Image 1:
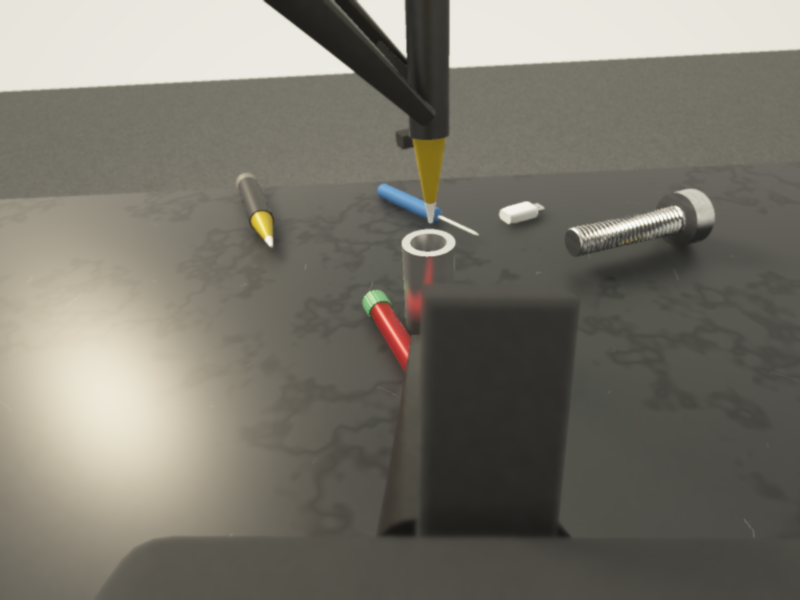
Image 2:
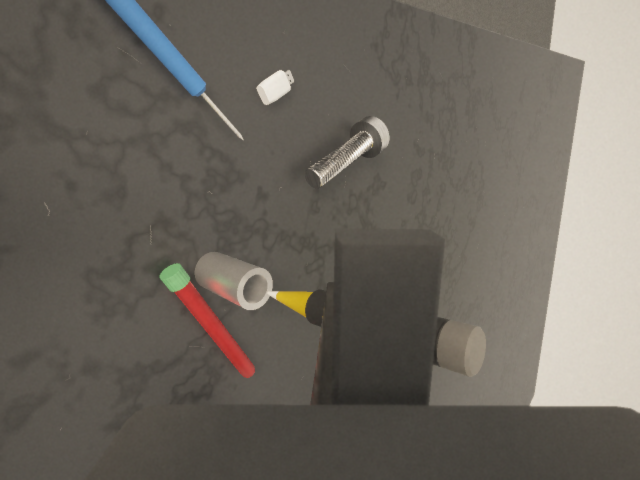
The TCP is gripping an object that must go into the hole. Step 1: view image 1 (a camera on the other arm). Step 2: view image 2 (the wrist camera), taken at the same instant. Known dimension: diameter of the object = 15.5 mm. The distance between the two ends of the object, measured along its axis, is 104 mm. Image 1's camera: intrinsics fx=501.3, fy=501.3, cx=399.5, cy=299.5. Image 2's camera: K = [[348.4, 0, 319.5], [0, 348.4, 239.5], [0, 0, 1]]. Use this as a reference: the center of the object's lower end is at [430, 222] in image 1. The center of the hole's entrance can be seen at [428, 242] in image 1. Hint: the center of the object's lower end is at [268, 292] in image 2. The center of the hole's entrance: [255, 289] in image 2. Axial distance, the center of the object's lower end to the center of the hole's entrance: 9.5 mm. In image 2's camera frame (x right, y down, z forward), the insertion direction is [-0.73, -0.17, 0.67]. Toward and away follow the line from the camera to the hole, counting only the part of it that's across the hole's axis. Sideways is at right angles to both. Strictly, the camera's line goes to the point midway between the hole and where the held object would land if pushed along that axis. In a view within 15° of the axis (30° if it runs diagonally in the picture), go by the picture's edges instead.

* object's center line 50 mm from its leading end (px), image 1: [428, 95]
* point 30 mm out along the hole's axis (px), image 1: [427, 176]
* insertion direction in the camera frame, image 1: [0.05, 0.80, 0.59]
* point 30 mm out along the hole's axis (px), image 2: [294, 305]
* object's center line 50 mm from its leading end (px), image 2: [342, 313]
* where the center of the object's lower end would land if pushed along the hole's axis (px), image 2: [257, 288]
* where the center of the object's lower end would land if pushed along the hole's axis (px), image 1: [430, 242]

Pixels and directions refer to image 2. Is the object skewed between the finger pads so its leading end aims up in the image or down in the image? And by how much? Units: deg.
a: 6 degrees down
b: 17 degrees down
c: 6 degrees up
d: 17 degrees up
a

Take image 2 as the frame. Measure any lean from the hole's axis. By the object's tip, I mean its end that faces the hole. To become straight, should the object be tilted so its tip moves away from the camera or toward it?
It should be tilted so its tip moves toward the camera.

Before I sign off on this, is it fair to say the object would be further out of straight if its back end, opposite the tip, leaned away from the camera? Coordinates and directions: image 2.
No

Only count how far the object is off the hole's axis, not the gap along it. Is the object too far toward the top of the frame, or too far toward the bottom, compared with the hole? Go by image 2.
Too far toward the top

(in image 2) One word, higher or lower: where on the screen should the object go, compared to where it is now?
lower

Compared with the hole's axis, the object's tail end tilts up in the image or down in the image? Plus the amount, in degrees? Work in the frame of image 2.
up, 5 degrees

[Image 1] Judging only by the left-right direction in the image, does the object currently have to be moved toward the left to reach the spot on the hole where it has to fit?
Yes
